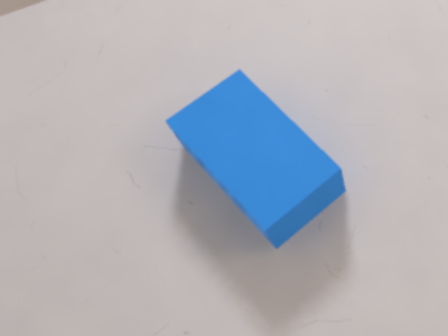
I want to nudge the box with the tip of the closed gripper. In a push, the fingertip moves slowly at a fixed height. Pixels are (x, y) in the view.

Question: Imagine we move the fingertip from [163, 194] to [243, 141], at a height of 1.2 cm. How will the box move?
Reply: It slides, and turns clockwise by about 35° (seen from above).
